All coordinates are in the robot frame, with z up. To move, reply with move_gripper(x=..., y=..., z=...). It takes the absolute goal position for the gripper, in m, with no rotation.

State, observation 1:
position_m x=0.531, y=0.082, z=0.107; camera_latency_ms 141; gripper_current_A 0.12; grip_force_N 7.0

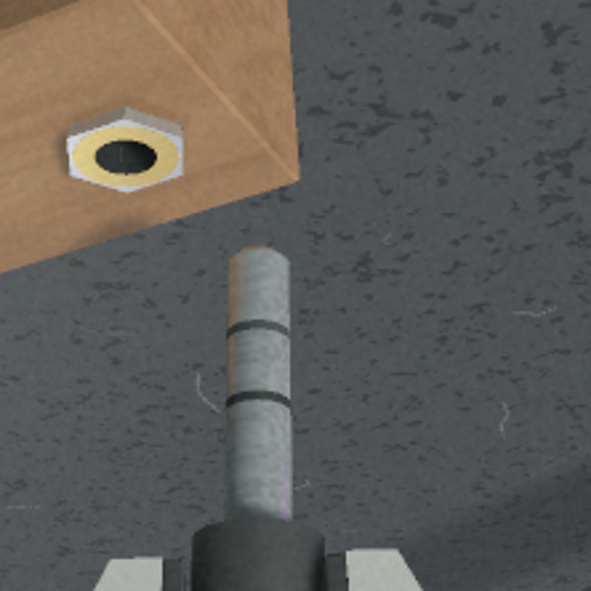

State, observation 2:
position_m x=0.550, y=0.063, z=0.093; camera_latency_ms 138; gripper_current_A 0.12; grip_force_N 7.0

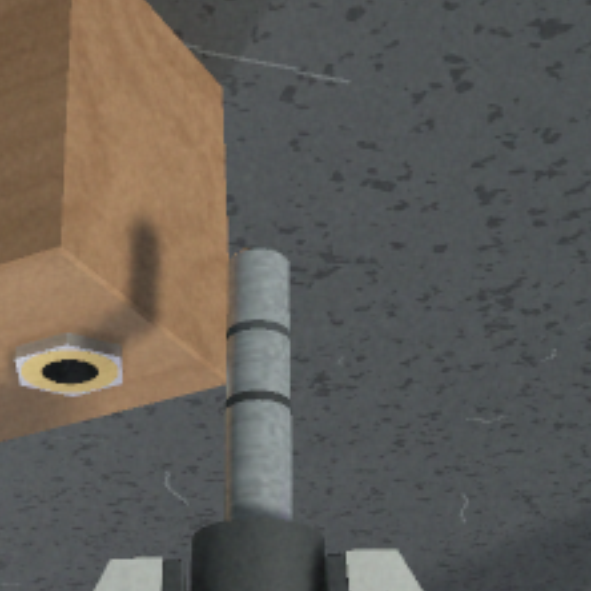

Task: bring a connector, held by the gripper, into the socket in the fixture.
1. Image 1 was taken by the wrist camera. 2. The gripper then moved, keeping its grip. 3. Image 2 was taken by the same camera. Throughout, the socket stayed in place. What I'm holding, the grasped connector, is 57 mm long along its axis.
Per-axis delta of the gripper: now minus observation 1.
x=0.019, y=-0.019, z=-0.014
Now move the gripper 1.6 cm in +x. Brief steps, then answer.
Now at x=0.550, y=0.063, z=0.093
Move by x=0.016, y=0.000, z=0.000
x: 0.550 + 0.016 = 0.566
y: 0.063 + 0.000 = 0.063
z: 0.093 + 0.000 = 0.093
Answer: move_gripper(x=0.566, y=0.063, z=0.093)
